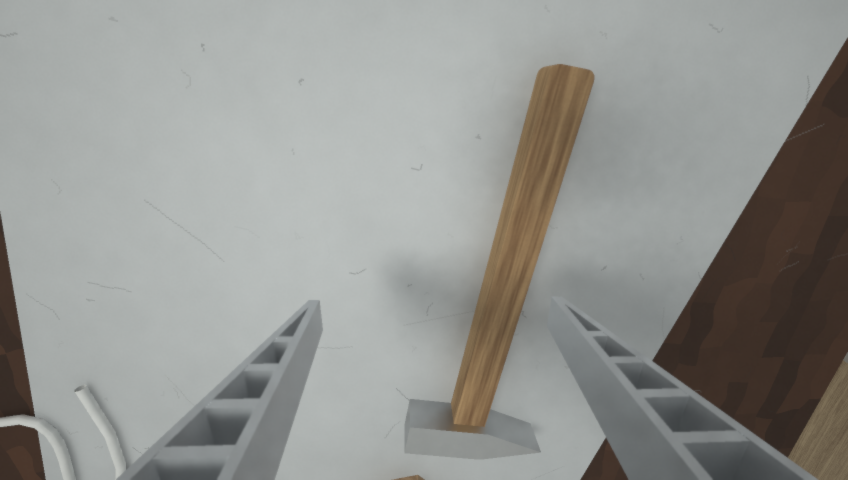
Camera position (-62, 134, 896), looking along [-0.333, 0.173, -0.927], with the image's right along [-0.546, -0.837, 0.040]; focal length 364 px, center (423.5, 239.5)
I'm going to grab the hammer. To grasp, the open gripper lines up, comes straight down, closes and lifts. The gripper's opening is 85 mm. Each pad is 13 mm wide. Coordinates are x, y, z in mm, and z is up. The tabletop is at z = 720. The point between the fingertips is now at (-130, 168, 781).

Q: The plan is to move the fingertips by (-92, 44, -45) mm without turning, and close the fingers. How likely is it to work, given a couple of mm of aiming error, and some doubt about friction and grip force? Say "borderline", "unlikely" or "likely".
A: borderline
